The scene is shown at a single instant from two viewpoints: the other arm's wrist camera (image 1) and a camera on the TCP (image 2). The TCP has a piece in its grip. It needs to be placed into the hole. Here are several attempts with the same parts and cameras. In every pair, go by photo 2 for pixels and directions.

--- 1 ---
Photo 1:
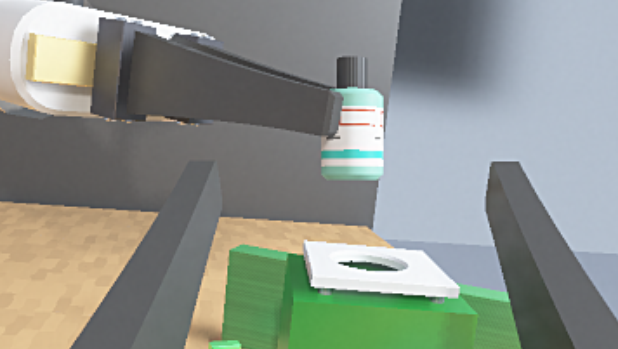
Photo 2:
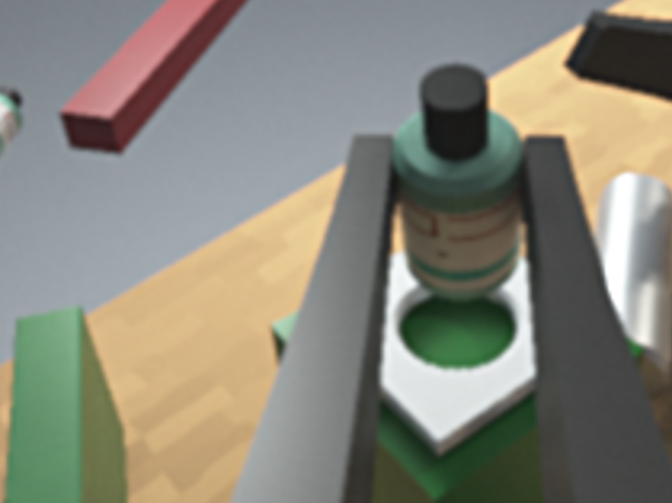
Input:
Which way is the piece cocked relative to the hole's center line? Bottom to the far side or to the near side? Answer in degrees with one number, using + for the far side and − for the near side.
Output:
9
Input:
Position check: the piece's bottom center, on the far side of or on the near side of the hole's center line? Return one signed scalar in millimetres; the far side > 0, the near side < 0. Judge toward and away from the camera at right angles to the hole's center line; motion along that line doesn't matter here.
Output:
-11.0
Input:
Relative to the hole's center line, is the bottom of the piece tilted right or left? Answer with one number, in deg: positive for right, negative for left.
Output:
2
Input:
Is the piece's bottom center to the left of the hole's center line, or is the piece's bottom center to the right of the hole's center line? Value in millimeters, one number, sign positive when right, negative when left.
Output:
1.1
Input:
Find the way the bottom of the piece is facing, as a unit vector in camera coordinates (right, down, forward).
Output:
[0.05, 0.67, 0.74]

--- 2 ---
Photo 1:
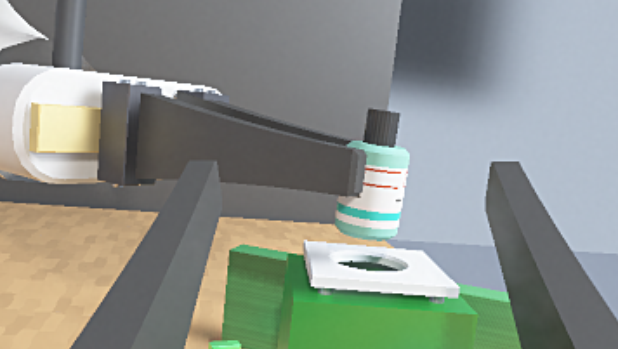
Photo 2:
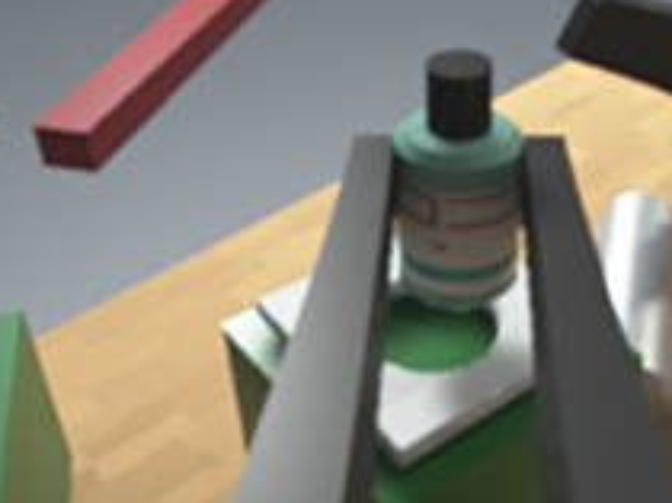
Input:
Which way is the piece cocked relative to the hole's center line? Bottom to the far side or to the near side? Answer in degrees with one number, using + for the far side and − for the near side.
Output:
-2
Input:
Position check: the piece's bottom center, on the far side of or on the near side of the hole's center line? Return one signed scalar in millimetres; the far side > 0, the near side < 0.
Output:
-0.2
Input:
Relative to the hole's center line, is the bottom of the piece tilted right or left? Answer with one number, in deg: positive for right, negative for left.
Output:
0
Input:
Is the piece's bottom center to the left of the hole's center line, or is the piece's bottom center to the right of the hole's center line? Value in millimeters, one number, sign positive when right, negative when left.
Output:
5.4
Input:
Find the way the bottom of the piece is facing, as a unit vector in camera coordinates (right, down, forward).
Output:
[0.01, 0.84, 0.54]
